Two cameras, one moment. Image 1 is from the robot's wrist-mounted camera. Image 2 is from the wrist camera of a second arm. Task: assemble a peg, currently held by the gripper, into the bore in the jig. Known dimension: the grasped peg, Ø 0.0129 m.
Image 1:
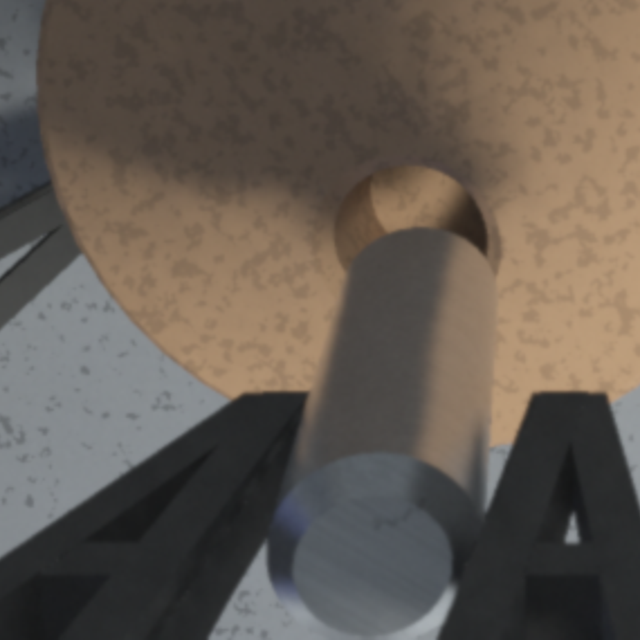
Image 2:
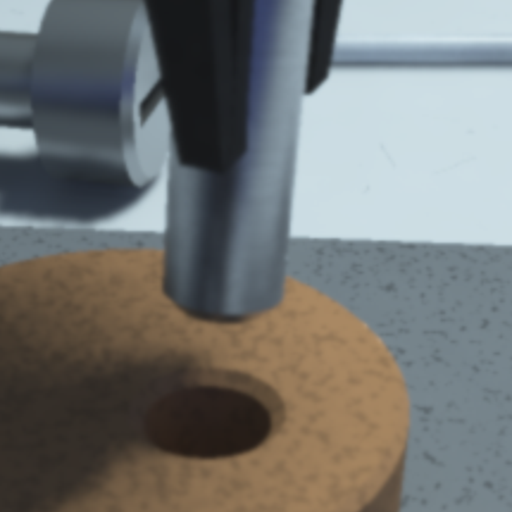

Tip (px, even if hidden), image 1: [420, 291]
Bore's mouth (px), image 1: [407, 245]
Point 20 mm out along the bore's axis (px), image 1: [343, 339]
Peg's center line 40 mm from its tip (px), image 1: [377, 544]
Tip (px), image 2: [221, 307]
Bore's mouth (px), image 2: [207, 411]
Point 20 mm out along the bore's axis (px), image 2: [206, 247]
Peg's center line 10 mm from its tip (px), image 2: [228, 216]
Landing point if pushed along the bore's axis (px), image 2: [221, 392]
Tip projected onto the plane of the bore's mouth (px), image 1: [450, 243]
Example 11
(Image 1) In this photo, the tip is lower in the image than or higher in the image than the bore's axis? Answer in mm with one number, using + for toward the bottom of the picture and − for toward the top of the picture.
-0.2
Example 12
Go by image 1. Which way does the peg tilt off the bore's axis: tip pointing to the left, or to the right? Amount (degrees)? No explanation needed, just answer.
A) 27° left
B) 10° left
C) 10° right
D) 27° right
B
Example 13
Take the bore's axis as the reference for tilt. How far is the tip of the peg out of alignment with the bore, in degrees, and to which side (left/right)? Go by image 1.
10 degrees, left
